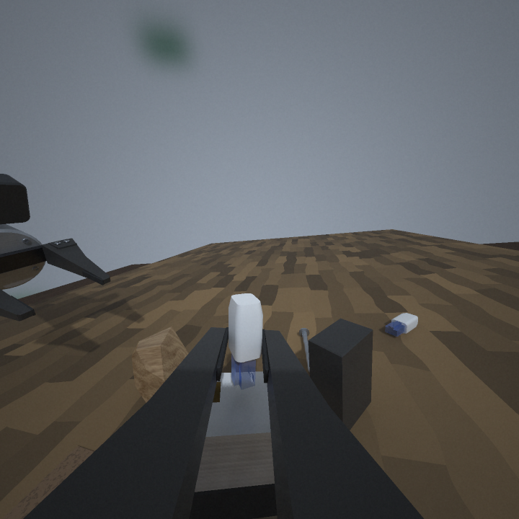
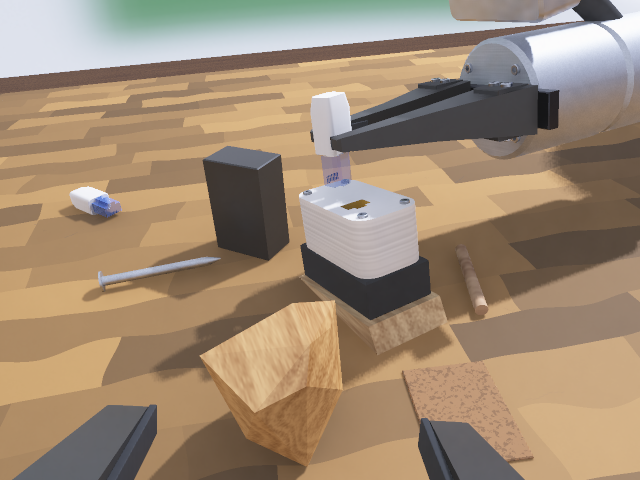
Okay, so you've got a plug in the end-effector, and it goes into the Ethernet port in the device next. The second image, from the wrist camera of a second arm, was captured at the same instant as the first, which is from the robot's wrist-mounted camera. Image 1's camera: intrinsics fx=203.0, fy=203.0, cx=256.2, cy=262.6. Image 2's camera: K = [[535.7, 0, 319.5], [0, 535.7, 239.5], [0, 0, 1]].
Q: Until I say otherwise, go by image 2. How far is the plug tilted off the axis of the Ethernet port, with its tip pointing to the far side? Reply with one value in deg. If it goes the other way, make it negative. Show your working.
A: If it were straight, the plug would be seen about 74° from end-on
It's seen about 71° from end-on
Its back end leans 74 - 71 = 3° to the near side, so its tip points to the far side
=> 3
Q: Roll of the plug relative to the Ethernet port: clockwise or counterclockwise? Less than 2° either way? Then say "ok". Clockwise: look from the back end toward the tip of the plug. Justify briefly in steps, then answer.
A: Across its tip, its midline runs from (331, 181) to (345, 184)
Matched to the Ethernet port, that would run from (333, 181) to (343, 185)
So it's rolled about 16° counterclockwise
=> Counterclockwise
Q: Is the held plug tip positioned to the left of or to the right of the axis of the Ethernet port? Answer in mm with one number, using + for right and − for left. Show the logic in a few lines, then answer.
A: Tip at (338, 183), Ethernet port at (355, 204)
Gap along the axis ≈ 7.0 mm
Pushed straight in, it lands at (340, 197)
Its miss has a component of 14.1 px left
Scale that way ≈ 2.19 px/mm
Offset = 14.1 / 2.19 = 6.4 mm
=> -6.4
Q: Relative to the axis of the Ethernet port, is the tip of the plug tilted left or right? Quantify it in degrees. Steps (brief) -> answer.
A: Tip at (338, 183)
30 mm back along its center line: (330, 118)
If it were straight, that would be at (329, 118)
The difference has a component of 1.2 px right
At about 2.26 px/mm, that's 1.2 / 2.26 = 0.5 mm
Its back end leans asin(0.5 / 30) = 1° that way, so its tip points left
=> Left, 1°
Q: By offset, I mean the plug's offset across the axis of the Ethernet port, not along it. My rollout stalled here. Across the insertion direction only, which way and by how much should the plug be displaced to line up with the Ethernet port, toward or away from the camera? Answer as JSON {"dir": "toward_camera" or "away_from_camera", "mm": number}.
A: {"dir": "toward_camera", "mm": 12.9}
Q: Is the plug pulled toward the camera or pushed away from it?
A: pushed
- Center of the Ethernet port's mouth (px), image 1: (212, 391)
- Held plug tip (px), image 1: (244, 379)
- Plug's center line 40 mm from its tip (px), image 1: (245, 299)
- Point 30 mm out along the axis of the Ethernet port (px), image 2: (347, 138)
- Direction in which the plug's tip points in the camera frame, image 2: [0.12, 0.90, 0.41]
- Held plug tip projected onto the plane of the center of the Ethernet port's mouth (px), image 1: (243, 391)
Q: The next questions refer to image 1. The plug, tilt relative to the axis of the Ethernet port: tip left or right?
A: Right
